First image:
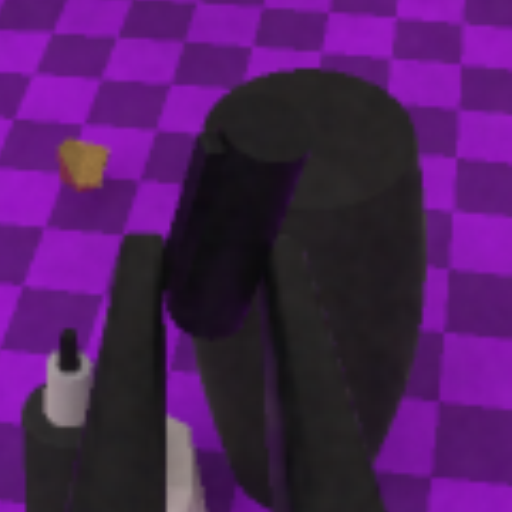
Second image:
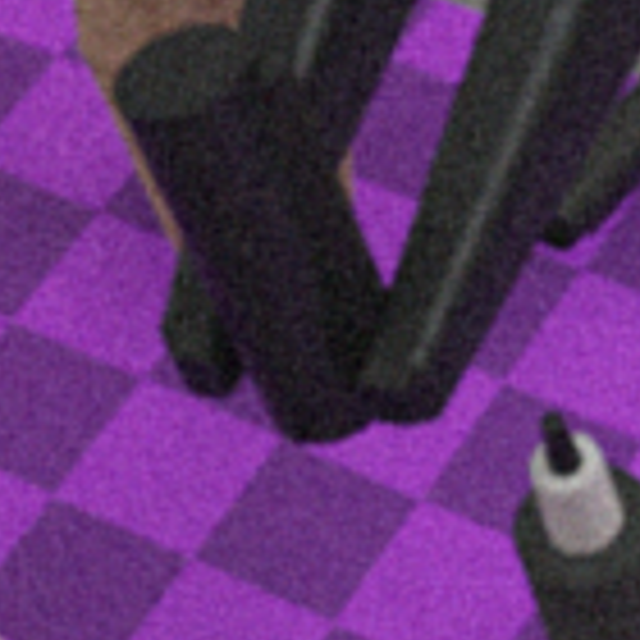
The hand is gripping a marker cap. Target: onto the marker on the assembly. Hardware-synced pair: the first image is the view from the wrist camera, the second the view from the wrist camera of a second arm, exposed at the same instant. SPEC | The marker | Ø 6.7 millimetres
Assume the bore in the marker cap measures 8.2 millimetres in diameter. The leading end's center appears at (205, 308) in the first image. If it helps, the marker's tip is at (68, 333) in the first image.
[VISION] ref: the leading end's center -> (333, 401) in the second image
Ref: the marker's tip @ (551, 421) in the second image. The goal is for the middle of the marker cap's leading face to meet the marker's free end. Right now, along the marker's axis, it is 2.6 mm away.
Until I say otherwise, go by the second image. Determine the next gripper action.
Tilt the marker cap's back end 11 deg to the near side, pivoting on its leading end. Shift the marker cap 16.5 mm right and 8.0 mm to the near side. Then slide it straight on.
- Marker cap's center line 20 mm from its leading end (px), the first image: (239, 209)
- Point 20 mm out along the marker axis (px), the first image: (68, 217)
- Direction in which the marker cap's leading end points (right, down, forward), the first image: [-0.16, 0.63, 0.76]
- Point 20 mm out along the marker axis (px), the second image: (502, 270)
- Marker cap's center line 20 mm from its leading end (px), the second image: (249, 218)
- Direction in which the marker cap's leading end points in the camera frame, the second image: [0.24, 0.57, 0.79]
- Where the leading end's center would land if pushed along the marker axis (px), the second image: (341, 419)
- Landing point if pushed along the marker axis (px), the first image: (204, 321)
